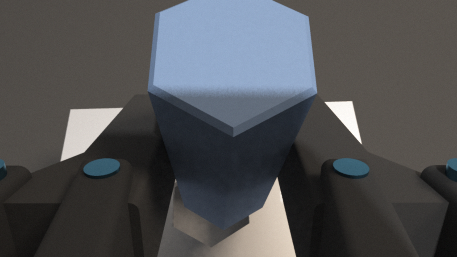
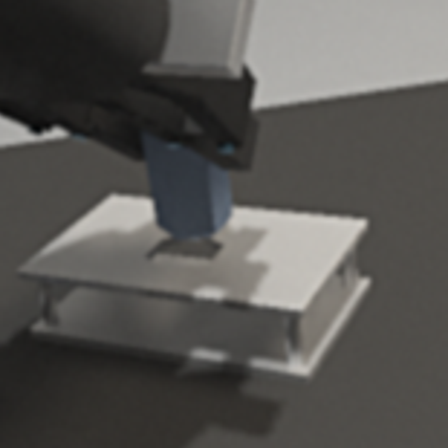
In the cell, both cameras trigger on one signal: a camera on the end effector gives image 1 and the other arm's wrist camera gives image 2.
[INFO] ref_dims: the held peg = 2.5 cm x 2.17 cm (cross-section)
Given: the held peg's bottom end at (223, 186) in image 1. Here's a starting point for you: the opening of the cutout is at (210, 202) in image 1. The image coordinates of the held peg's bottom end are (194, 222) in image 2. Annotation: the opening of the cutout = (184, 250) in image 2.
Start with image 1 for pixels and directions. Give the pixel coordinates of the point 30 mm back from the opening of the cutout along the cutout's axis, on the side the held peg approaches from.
(205, 163)
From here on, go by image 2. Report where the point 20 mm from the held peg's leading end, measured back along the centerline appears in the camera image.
(187, 167)
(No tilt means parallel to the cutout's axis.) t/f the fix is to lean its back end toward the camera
false
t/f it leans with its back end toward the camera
true
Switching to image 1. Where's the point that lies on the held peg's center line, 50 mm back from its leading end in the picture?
(229, 103)
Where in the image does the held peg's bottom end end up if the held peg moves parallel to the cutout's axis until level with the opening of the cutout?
(224, 197)
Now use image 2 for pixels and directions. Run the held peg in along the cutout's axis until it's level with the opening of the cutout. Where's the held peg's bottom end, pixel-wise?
(198, 250)
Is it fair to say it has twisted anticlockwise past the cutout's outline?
No
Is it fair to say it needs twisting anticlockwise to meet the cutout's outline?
Yes
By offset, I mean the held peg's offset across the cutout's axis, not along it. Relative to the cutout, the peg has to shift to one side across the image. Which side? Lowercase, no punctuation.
left
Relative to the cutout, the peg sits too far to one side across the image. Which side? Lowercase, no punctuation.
right
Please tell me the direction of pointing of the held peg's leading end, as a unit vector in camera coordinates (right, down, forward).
[0.10, 0.86, 0.51]
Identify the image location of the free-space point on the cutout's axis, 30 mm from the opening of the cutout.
(173, 165)
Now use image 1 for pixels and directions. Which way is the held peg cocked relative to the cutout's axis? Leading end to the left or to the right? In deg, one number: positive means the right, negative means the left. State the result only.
-1
